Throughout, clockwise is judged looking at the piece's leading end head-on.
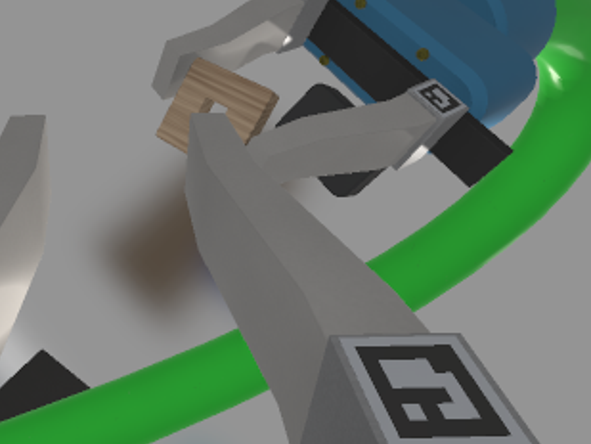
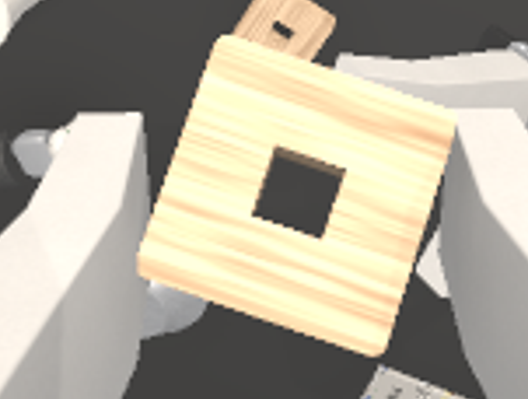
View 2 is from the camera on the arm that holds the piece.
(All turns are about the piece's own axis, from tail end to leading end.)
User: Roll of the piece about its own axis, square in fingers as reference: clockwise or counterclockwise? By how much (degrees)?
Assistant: 20 degrees counterclockwise
